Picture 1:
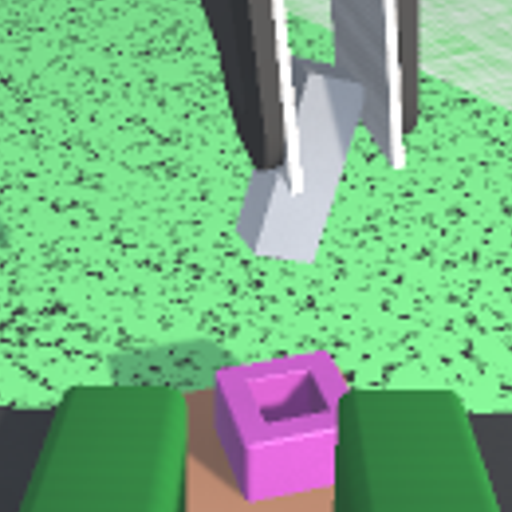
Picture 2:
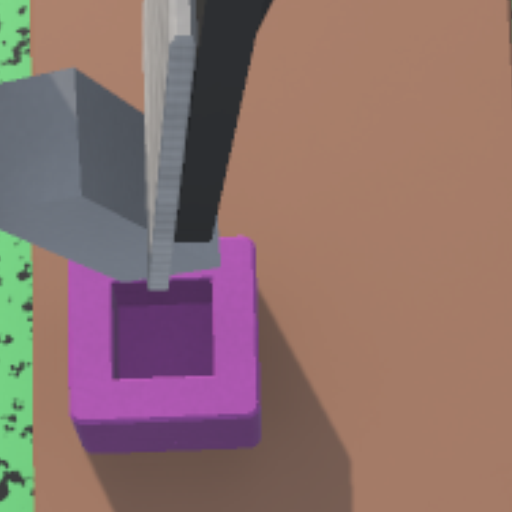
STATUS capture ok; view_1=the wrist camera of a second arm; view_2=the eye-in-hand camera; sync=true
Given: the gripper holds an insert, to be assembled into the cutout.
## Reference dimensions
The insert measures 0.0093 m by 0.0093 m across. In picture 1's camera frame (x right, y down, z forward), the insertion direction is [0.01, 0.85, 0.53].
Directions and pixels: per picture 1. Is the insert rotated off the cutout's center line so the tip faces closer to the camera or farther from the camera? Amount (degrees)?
closer, 15°
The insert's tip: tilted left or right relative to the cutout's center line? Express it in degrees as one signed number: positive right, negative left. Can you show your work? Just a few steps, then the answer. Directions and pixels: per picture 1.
Tip at (273, 246)
20 mm back along its center line: (312, 118)
If it were straight, that would be at (273, 126)
The difference has a component of 39.4 px right
At about 7.12 px/mm, that's 39.4 / 7.12 = 5.5 mm
Its upper end leans asin(5.5 / 20) = 16° that way, so its tip points left
Answer: -16
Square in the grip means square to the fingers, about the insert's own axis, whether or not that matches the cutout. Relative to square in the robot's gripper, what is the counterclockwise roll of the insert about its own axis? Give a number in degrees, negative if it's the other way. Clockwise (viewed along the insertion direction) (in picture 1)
3
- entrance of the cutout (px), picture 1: (288, 395)
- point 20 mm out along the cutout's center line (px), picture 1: (289, 293)
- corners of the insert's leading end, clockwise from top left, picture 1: (235, 229), (291, 238), (312, 263), (253, 254)
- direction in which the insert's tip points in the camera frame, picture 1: [-0.27, 0.92, 0.29]
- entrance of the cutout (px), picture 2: (162, 328)
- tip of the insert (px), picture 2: (168, 222)
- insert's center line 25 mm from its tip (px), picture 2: (35, 150)
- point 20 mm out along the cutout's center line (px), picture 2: (148, 255)
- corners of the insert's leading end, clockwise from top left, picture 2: (116, 178), (214, 160), (220, 267), (122, 282)
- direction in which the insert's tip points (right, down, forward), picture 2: [0.41, 0.01, 0.91]
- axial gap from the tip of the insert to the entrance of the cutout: 28.6 mm
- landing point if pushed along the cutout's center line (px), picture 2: (185, 332)
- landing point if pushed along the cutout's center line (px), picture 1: (272, 396)
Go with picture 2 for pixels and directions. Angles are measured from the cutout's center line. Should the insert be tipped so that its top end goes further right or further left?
right
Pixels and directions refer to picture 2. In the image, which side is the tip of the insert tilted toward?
Right
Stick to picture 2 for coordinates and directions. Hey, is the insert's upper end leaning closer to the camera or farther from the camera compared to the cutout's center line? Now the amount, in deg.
closer, 6°
